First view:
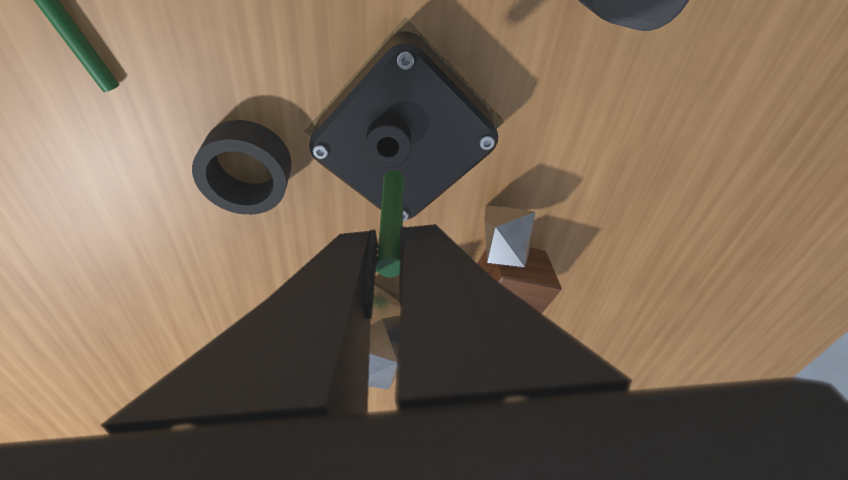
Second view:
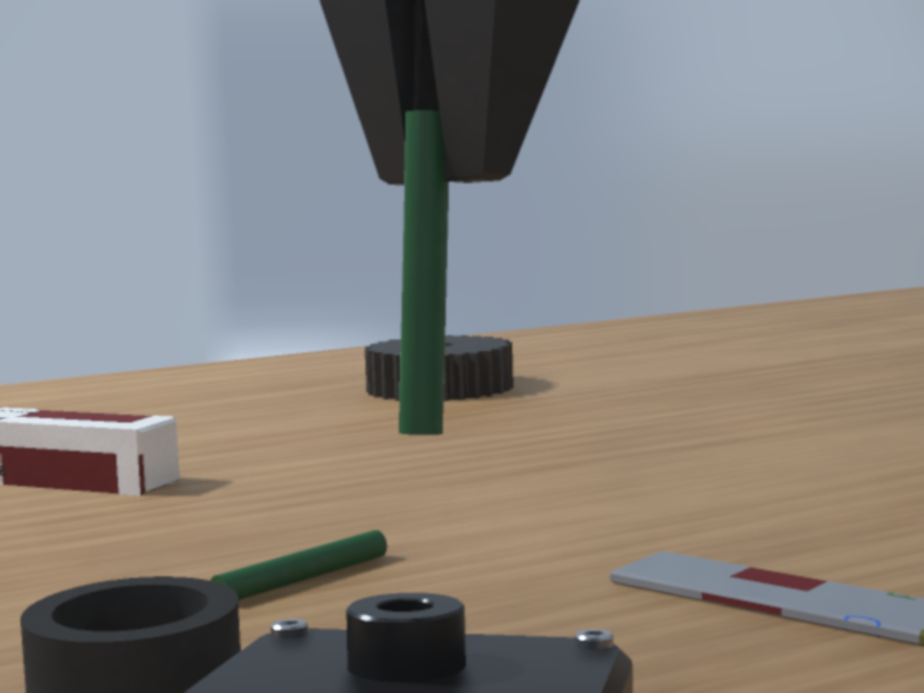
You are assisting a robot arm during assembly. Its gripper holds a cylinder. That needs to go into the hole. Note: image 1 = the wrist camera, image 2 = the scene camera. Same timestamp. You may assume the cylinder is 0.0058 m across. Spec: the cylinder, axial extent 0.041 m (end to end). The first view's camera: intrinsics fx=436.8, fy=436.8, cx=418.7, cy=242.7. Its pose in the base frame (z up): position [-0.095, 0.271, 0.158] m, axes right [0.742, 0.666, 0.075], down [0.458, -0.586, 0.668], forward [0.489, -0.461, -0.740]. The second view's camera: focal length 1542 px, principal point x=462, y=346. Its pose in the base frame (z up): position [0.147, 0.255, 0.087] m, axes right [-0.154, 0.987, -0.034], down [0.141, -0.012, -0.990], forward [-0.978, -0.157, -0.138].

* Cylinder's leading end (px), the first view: x=393, y=178
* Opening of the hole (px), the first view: x=388, y=147
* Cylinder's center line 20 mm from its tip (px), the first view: x=391, y=215
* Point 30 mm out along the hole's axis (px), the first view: x=384, y=195
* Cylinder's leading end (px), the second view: x=420, y=433
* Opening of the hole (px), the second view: x=405, y=605
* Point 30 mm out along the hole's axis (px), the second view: x=400, y=377
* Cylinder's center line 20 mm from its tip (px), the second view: x=424, y=279
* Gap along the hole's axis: 22.8 mm
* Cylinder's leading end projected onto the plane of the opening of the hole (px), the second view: x=424, y=606
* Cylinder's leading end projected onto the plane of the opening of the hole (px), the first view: x=395, y=143

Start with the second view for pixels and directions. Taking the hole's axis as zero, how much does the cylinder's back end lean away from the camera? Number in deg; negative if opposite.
1

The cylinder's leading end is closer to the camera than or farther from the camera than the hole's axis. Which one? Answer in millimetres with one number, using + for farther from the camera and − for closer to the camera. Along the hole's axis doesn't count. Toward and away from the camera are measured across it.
-1.4

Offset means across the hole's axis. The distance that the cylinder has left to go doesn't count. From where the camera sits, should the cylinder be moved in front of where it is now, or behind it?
behind

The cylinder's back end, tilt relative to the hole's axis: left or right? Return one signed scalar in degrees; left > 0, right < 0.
-3
